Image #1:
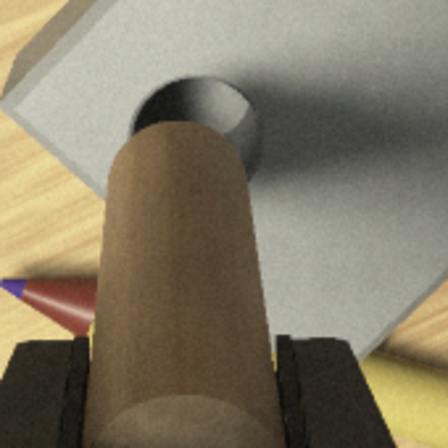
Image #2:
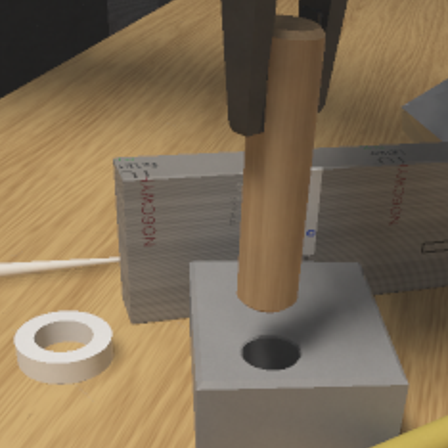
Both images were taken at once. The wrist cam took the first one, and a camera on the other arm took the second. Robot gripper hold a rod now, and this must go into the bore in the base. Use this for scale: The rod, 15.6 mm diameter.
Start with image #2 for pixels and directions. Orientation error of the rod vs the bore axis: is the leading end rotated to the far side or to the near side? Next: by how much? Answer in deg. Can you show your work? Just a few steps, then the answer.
Leading end at [266, 299]
50 mm back along its center line: [282, 106]
If it were straight, that would be at [278, 105]
The difference has a component of 0.3 px to the near side
At about 1.47 px/mm, that's 0.3 / 1.47 = 0.2 mm
Its tail end leans asin(0.2 / 50) = 0° that way
Final answer: 0 deg
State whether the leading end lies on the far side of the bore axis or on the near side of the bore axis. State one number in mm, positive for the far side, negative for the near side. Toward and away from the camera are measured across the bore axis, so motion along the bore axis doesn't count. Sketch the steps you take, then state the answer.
Image #2: leading end at [266, 299], bore at [270, 352]
Image #1: leading end at [177, 182], bore at [196, 140]
Let g be the gap along the axis, d the offset away from image #2's camera, and s the offset to the right in image #2
s ≈ -1.9 mm
In image #2 it looks 13.5 mm out along the axis: 0.82 g + 0.57 d = 13.5
In image #1 it looks -2.3 mm across the axis (right is positive): 0.81 d + 0.59 s = -2.3
Solving: g = 17.5 mm, d = -1.5 mm
Final answer: -1.5
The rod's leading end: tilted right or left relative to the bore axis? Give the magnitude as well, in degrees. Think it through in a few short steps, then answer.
Leading end at [266, 299]
50 mm back along its center line: [282, 106]
If it were straight, that would be at [278, 105]
The difference has a component of 4.1 px right
At about 4.54 px/mm, that's 4.1 / 4.54 = 0.9 mm
Its tail end leans asin(0.9 / 50) = 1° that way, so its leading end points left
Final answer: Left, 1 deg
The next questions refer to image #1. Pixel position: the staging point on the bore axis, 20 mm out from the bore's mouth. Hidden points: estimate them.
[198, 195]
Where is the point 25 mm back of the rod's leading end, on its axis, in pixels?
[179, 270]
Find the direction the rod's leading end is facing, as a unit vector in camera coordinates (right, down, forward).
[-0.01, -0.25, 0.97]
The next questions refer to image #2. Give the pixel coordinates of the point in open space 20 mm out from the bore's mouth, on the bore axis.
[274, 288]
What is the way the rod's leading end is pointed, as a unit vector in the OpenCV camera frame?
[-0.12, 0.80, 0.59]
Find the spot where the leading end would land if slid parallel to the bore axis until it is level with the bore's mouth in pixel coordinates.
[263, 354]
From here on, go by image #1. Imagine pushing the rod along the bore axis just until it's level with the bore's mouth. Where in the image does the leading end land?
[177, 136]
